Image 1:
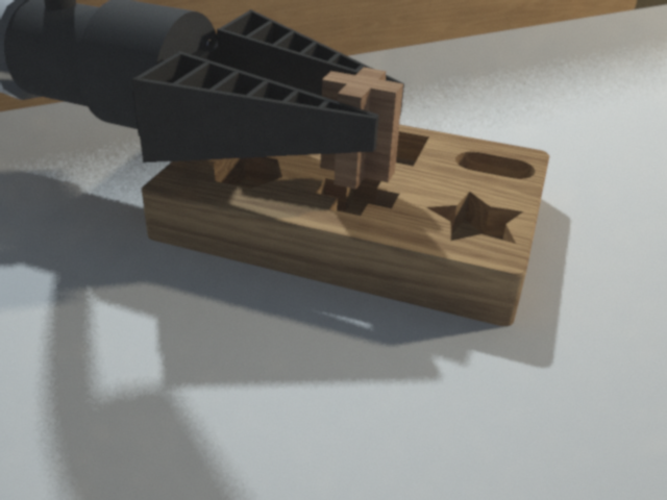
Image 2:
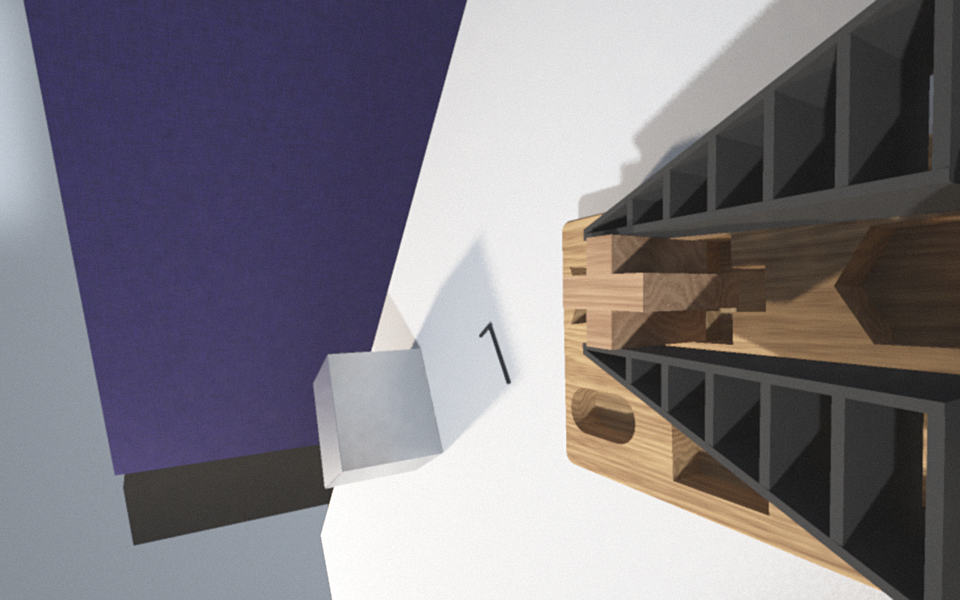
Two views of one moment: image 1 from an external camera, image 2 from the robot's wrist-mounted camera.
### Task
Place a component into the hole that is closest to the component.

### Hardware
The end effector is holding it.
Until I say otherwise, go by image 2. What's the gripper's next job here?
It's lined up and straight, so slide it straight in.
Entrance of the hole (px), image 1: (357, 192)
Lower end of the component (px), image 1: (357, 170)
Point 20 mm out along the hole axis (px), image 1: (360, 154)
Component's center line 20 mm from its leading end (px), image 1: (359, 130)
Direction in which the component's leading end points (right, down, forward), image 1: [-0.04, 0.82, 0.57]
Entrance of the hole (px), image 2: (712, 290)
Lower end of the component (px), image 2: (692, 291)
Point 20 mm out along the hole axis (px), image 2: (673, 290)
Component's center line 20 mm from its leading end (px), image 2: (651, 291)
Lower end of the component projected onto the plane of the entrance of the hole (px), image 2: (714, 291)
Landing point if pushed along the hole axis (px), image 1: (355, 192)
